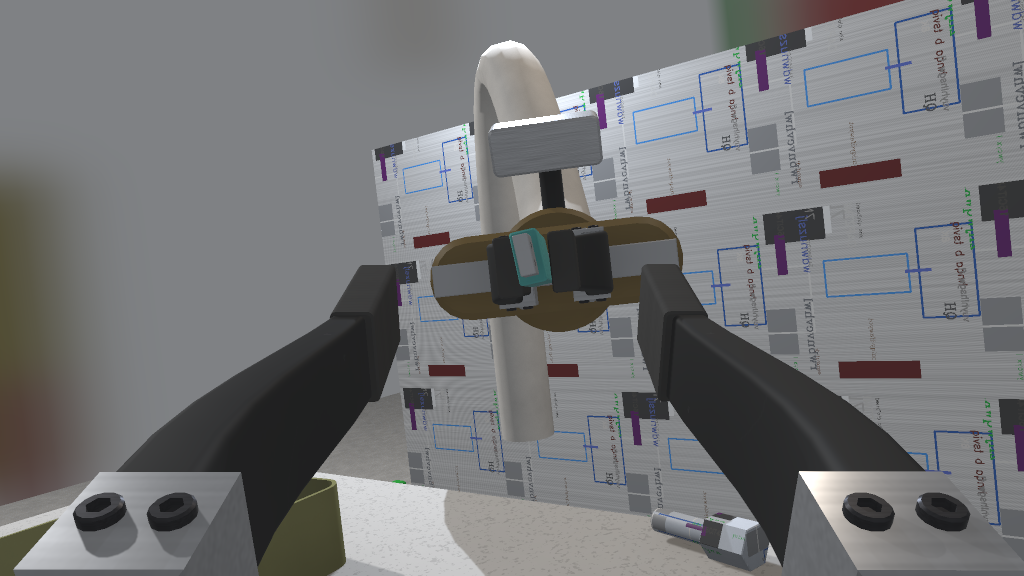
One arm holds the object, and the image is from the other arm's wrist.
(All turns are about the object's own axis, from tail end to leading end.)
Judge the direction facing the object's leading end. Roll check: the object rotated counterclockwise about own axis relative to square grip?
Yes
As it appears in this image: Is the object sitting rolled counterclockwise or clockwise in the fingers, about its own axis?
Counterclockwise
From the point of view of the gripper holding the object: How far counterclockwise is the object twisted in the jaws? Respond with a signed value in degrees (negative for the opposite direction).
-6
